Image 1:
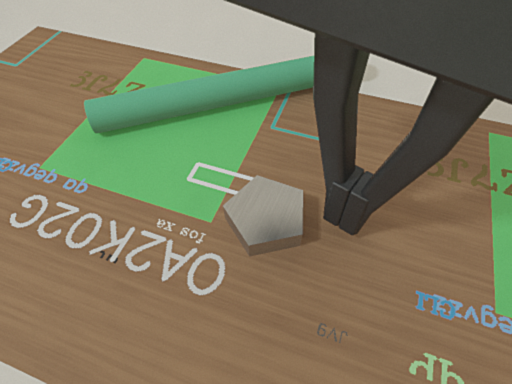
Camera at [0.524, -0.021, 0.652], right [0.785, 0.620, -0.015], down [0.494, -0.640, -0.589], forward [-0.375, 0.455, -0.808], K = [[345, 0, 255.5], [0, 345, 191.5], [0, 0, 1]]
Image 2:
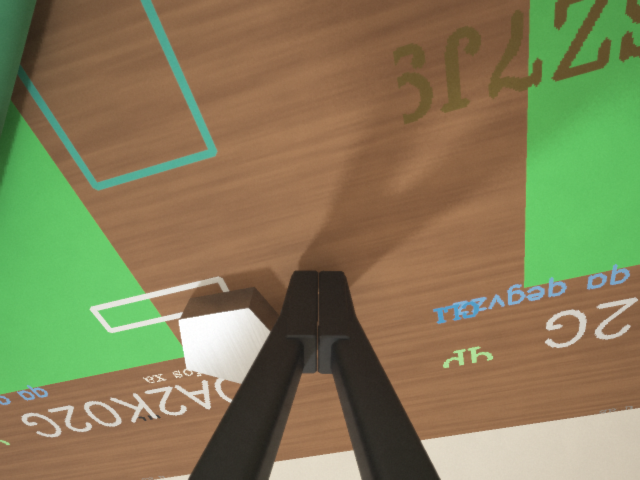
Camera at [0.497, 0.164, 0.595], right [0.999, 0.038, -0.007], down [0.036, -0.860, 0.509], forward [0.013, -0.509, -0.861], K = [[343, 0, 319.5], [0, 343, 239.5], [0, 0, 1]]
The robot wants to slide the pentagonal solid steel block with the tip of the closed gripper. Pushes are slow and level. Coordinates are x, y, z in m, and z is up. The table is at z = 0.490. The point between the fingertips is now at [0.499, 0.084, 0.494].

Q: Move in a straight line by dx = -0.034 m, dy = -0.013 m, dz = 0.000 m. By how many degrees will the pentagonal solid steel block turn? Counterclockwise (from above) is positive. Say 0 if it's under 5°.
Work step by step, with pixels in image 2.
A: The push goes from [318, 287] to [229, 310].
In image 2, it goes mostly left.
The center of mass is at [234, 337].
The push's line passes above the center of mass.
Pushing left, above the center of mass, turns it counterclockwise.
Answer: 40

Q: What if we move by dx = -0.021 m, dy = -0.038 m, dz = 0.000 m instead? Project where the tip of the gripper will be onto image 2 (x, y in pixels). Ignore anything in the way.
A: [267, 355]
